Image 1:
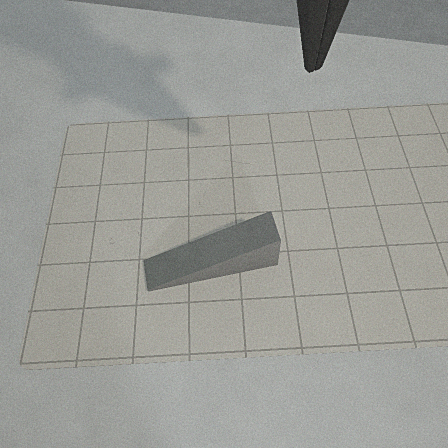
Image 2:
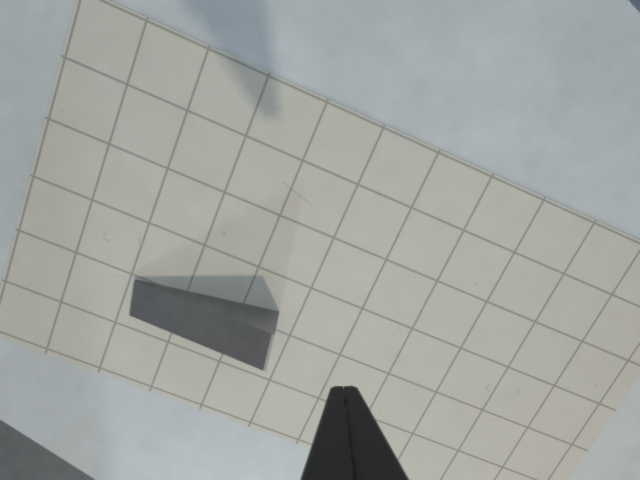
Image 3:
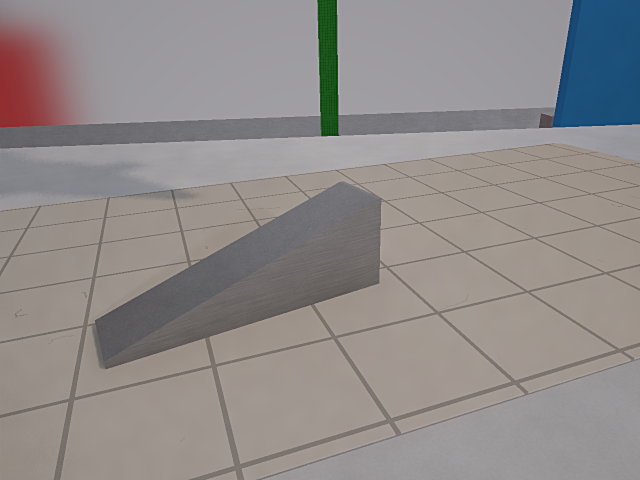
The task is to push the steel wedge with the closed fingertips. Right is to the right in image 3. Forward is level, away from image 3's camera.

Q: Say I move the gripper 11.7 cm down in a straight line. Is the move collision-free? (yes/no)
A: yes
